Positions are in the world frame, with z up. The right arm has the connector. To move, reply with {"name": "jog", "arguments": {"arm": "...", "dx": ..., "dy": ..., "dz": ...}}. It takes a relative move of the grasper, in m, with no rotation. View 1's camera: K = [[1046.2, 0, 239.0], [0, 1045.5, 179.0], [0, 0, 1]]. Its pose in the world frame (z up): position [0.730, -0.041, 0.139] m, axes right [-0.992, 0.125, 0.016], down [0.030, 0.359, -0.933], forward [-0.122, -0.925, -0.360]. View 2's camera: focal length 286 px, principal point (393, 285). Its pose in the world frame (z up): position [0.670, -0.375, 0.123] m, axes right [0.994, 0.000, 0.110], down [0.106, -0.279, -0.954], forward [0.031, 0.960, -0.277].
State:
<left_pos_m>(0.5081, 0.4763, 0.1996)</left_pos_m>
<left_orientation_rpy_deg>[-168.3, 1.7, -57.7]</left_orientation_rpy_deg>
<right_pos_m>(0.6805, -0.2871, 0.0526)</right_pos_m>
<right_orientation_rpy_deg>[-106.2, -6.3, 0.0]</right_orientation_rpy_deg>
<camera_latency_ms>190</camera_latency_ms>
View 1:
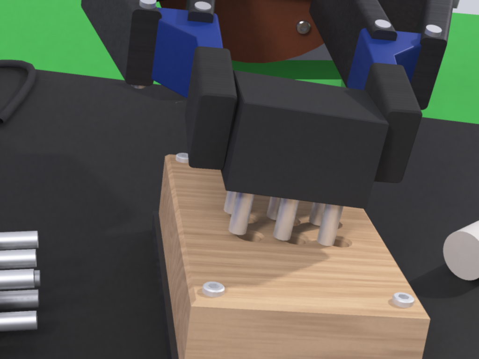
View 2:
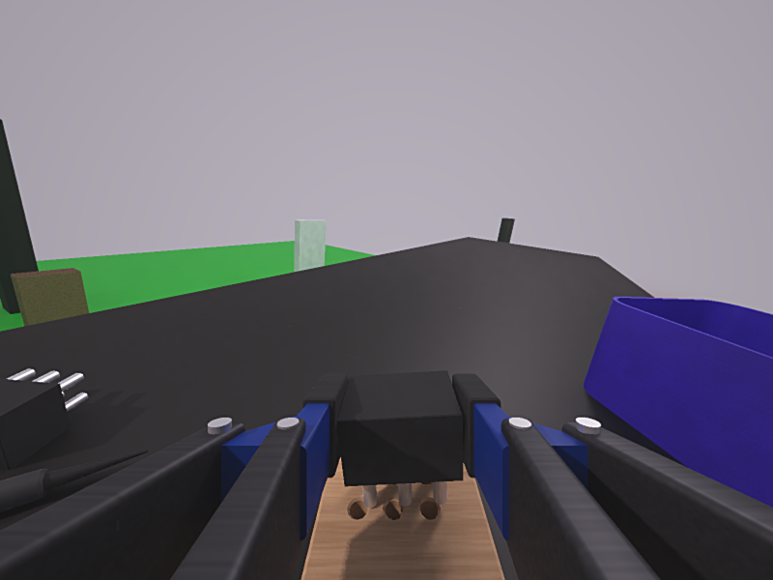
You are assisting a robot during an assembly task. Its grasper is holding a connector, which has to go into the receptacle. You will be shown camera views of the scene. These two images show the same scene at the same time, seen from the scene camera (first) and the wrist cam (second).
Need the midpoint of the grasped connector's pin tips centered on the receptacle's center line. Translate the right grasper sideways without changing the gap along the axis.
{"name": "jog", "arguments": {"arm": "right", "dx": -0.0039, "dy": -0.0016, "dz": -0.0004}}

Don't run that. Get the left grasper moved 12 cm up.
{"name": "jog", "arguments": {"arm": "left", "dx": 0.0000, "dy": 0.0000, "dz": 0.1200}}
